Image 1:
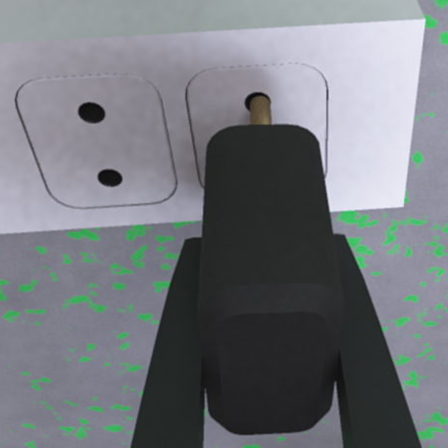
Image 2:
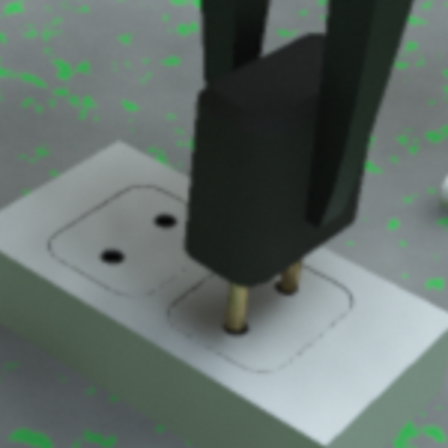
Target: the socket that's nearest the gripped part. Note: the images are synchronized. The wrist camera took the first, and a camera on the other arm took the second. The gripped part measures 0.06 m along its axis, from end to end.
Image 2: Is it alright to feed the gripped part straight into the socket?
No. Turn the gripped part 3.1° counterclockwise, as seen from its rear end. Then push it straight in.
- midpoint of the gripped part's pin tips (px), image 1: (260, 137)
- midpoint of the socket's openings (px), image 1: (260, 136)
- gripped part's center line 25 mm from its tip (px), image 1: (264, 217)
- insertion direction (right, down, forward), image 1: [-0.07, -0.65, 0.76]
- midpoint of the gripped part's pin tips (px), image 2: (262, 306)
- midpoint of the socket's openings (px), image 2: (261, 306)
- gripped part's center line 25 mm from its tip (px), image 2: (274, 215)
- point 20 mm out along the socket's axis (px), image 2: (271, 235)
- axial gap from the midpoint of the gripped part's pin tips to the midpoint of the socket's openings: 0 mm
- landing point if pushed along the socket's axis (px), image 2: (261, 306)
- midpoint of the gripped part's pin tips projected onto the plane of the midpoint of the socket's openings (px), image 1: (260, 136)
